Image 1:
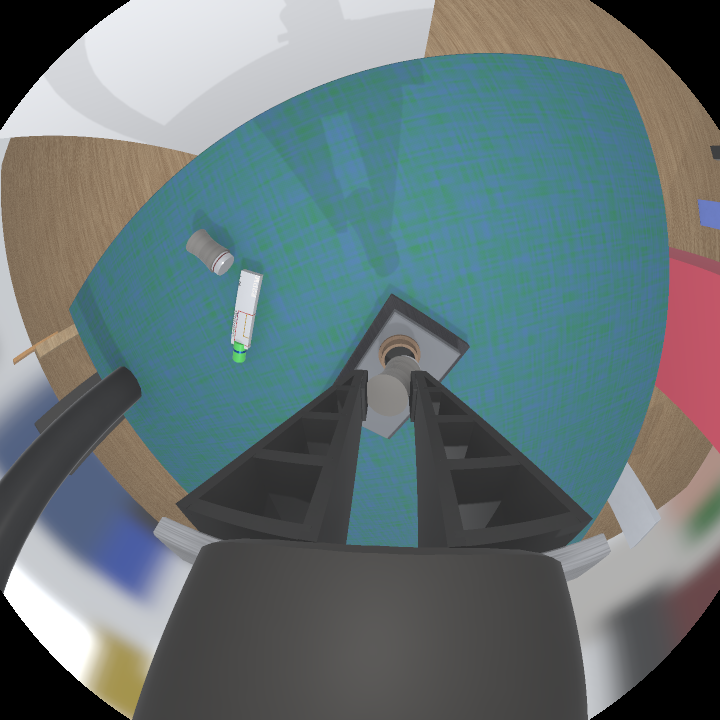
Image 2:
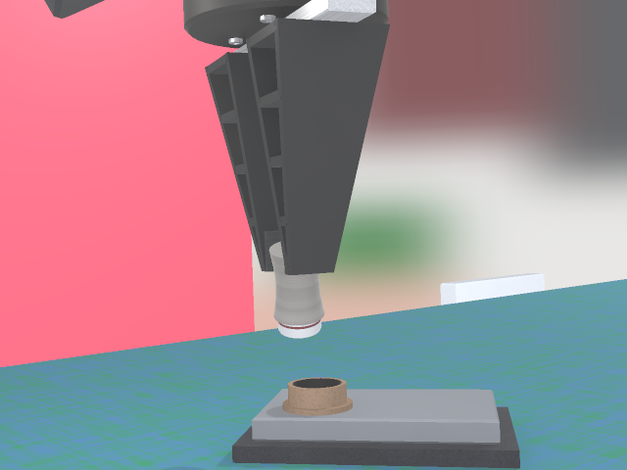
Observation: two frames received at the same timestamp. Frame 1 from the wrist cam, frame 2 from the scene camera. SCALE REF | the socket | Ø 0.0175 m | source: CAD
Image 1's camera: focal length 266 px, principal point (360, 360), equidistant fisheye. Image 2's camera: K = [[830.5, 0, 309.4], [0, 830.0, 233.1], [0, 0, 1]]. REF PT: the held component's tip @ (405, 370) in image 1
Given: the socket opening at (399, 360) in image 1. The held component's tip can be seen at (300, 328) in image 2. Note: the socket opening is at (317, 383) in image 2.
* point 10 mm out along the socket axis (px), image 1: (400, 369)
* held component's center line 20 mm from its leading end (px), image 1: (393, 385)
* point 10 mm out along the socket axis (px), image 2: (316, 354)
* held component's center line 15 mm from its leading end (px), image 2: (297, 290)
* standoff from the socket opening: 19.5 mm
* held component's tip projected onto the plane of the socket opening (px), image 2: (301, 383)
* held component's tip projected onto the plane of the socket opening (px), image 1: (404, 352)

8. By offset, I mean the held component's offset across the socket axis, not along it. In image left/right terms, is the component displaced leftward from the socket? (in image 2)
Yes

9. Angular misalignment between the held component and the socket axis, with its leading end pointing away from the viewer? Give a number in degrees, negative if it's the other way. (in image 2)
+20

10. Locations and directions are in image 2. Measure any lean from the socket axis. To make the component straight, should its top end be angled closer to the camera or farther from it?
It should be angled farther from the camera.

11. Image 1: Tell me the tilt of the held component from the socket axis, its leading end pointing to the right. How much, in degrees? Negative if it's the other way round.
+17

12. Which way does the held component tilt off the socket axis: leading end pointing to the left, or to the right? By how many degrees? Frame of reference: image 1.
right, 17°
